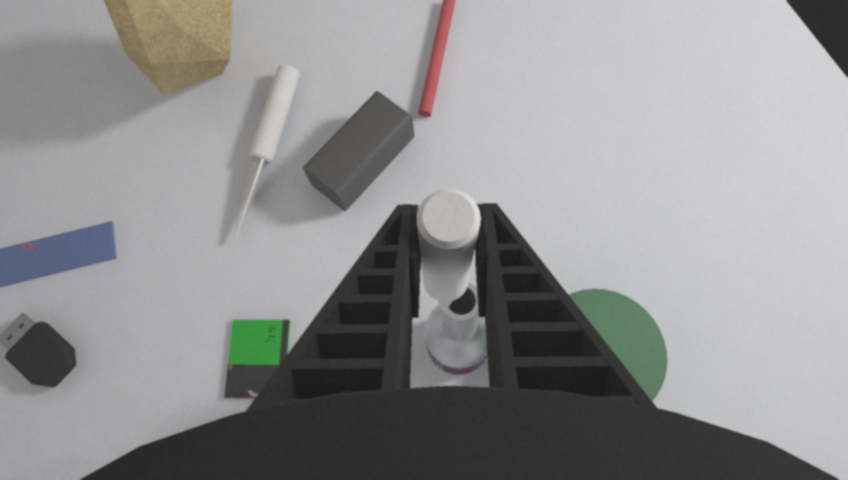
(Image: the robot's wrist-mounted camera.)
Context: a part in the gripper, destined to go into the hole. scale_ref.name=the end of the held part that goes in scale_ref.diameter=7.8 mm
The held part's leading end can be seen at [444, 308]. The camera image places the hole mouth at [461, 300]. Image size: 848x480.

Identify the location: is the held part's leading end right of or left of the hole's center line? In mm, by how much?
left, 5.1 mm
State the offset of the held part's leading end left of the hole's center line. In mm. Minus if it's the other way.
5.1
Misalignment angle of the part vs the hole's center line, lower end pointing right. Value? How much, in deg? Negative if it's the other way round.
-1
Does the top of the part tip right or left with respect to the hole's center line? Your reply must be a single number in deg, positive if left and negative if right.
-1
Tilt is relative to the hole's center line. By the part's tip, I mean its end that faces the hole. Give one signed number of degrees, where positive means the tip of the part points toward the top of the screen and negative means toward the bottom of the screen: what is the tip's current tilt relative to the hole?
2
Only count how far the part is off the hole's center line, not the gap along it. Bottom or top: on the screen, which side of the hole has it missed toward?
bottom
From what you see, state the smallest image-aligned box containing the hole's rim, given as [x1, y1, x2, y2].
[446, 286, 476, 315]
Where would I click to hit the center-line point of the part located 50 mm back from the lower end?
[446, 267]
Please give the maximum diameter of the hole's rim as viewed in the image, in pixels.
30 px
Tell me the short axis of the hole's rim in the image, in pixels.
29 px
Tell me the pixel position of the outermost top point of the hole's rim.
[461, 286]
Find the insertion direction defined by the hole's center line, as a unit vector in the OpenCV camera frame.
[0.03, 0.32, 0.95]
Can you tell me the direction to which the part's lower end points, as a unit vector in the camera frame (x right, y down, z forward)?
[0.01, 0.29, 0.96]
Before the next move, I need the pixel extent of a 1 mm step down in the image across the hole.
3.3
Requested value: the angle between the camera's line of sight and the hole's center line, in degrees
13°
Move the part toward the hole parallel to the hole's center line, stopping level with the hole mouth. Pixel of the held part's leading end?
[444, 313]
